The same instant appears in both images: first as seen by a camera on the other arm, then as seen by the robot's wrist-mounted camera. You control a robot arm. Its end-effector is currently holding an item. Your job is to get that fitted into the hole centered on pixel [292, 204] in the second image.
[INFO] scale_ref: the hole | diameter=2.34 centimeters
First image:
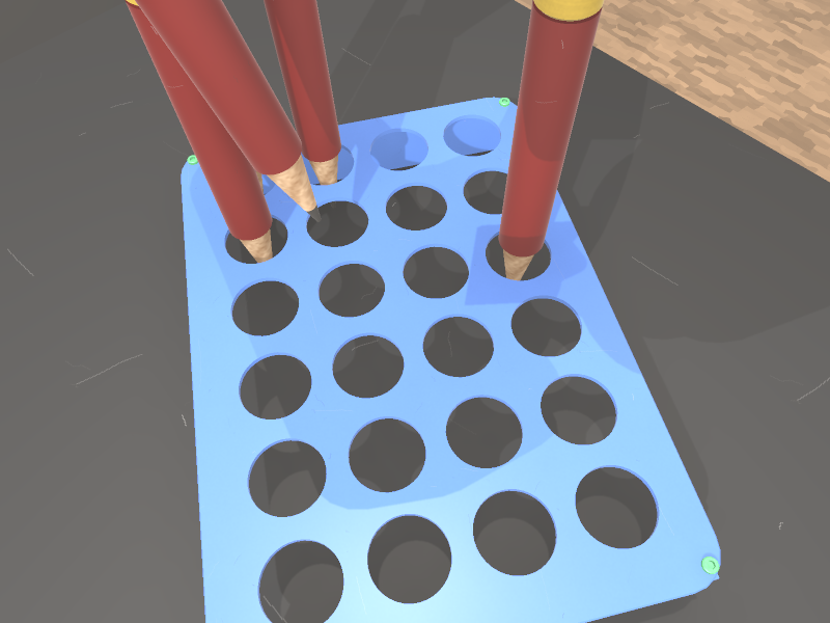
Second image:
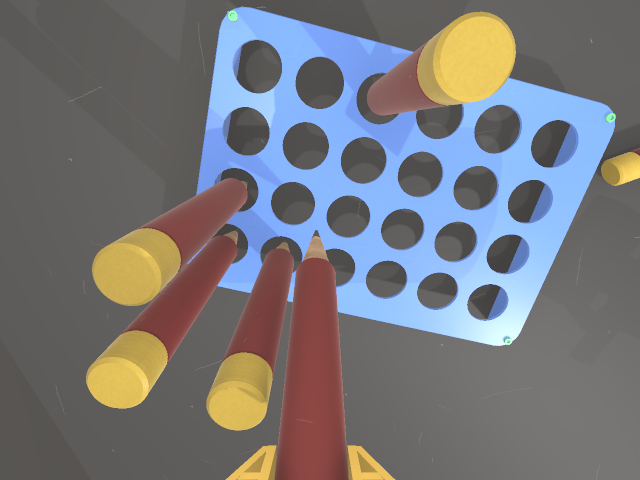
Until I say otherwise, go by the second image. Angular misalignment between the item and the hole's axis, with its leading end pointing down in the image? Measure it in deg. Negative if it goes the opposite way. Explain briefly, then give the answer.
Leading end at (316,231)
50 mm back along its center line: (315,298)
If it were straight, that would be at (314,272)
The difference has a component of 26.8 px down in the image
At about 2.61 px/mm, that's 26.8 / 2.61 = 10.3 mm
Its back end leans asin(10.3 / 50) = 12° that way, so its leading end points up in the image
Answer: -12
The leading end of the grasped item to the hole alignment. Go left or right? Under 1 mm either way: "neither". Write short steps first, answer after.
Leading end at (316,231), hole at (292,204)
Gap along the axis ≈ 20.0 mm
Pushed straight in, it lands at (316,220)
Its miss has a component of 23.7 px right
Scale that way ≈ 1.89 px/mm
Offset = 23.7 / 1.89 = 12.5 mm
Answer: Left
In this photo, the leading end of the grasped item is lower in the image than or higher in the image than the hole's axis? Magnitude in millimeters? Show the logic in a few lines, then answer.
Leading end at (316,231), hole at (292,204)
Gap along the axis ≈ 20.0 mm
Pushed straight in, it lands at (316,220)
Its miss has a component of 16.6 px down in the image
Scale that way ≈ 1.84 px/mm
Offset = 16.6 / 1.84 = 9.0 mm
Answer: Lower, 9.0 mm
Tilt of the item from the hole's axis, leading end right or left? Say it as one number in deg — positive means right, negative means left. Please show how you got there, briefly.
Leading end at (316,231)
50 mm back along its center line: (315,298)
If it were straight, that would be at (314,272)
The difference has a component of 0.0 px right
At about 2.85 px/mm, that's 0.0 / 2.85 = 0.0 mm
Its back end leans asin(0.0 / 50) = 0° that way
Answer: 0
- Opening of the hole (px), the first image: (337,221)
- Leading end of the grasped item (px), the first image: (318,220)
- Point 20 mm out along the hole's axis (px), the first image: (329,184)
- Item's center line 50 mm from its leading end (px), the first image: (253,116)
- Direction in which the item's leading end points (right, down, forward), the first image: [0.21, 0.41, 0.88]
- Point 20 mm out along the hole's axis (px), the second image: (289,213)
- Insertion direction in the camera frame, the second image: [0.00, -0.29, 0.96]
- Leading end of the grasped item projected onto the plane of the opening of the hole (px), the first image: (327,255)
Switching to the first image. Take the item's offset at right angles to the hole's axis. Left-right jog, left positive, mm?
-6.1 mm
